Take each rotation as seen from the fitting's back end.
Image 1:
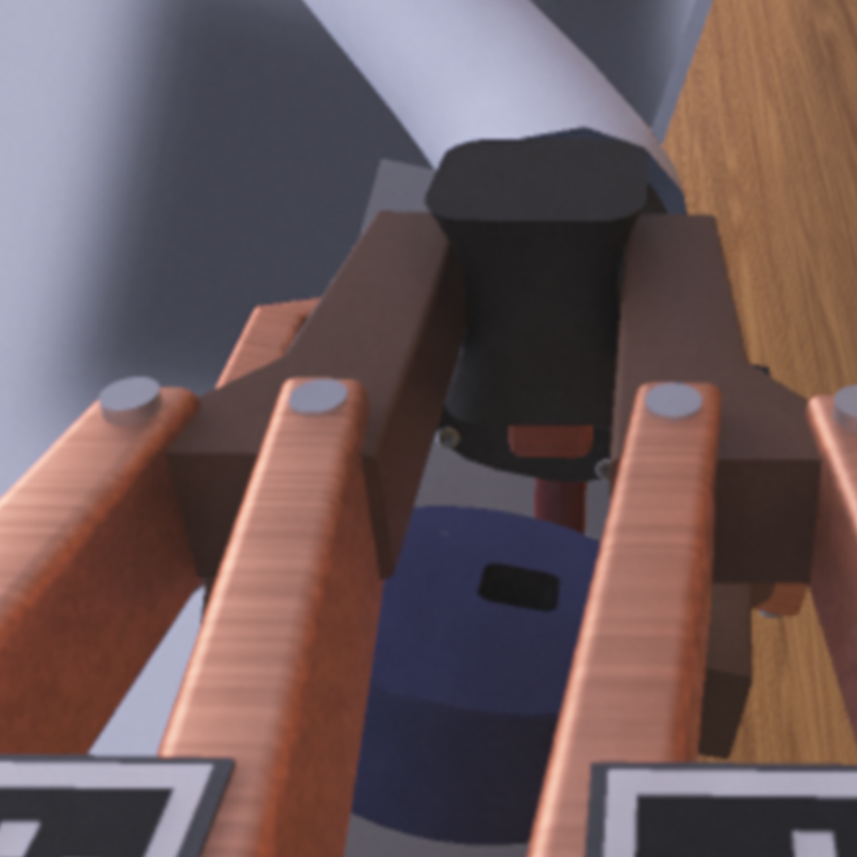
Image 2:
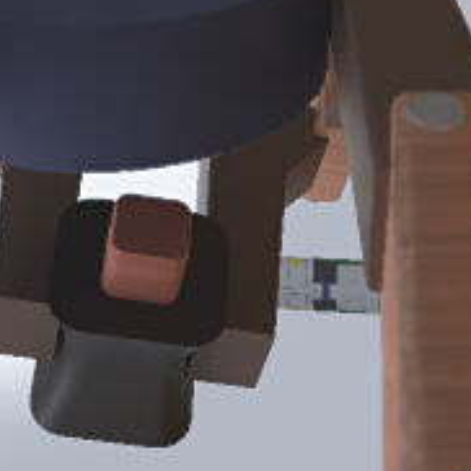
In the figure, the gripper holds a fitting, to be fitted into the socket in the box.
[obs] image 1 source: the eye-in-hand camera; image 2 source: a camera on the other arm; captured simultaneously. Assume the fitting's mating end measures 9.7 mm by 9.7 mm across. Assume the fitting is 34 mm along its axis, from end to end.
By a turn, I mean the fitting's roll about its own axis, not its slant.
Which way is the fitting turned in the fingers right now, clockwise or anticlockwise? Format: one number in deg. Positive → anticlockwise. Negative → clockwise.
0
